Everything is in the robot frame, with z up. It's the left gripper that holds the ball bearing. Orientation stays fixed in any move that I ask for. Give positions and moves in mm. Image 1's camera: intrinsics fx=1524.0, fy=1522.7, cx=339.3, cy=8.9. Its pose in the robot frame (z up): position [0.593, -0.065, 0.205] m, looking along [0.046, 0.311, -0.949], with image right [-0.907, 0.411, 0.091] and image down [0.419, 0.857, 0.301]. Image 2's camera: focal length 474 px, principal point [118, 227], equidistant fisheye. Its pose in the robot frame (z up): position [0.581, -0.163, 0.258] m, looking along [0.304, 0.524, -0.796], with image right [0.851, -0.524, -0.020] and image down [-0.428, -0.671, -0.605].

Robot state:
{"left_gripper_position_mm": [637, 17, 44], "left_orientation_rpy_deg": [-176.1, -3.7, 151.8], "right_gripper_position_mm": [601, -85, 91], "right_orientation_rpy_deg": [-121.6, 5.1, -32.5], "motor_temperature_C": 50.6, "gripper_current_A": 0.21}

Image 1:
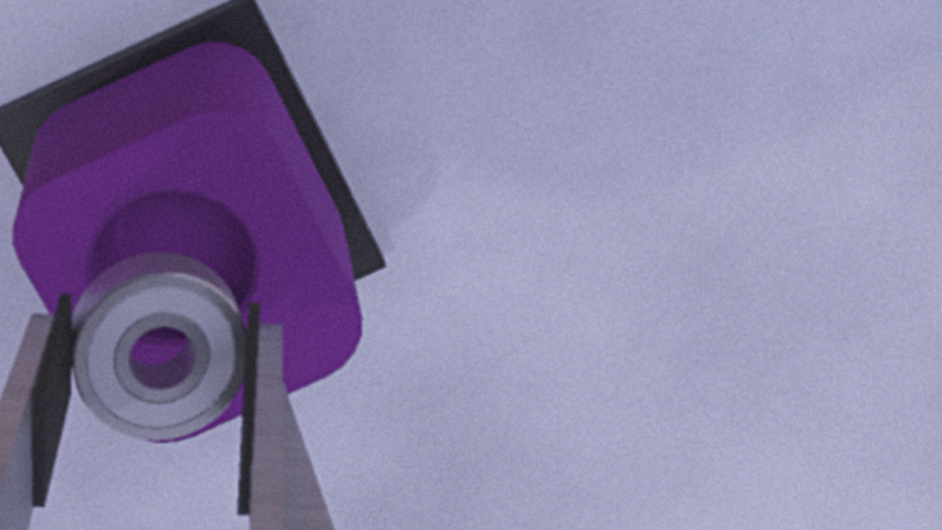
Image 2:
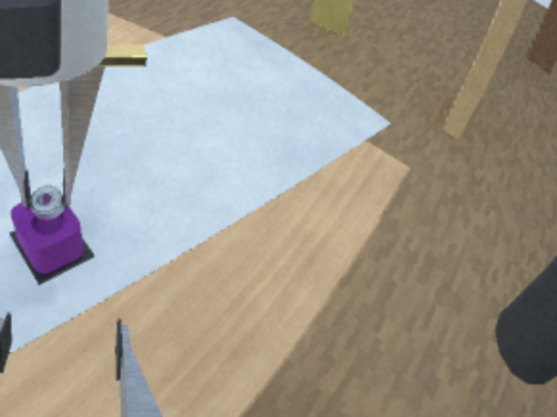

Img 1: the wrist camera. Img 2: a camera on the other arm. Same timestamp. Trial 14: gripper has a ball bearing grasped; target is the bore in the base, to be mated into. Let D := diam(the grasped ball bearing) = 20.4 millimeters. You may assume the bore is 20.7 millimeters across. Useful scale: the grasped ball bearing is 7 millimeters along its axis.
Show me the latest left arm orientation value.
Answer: [-176.1, -3.7, 151.8]
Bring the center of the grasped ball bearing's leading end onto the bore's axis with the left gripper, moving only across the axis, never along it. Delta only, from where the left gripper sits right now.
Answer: [-3, -2, 0]
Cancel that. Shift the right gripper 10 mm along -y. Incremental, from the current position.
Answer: [0, -10, 0]
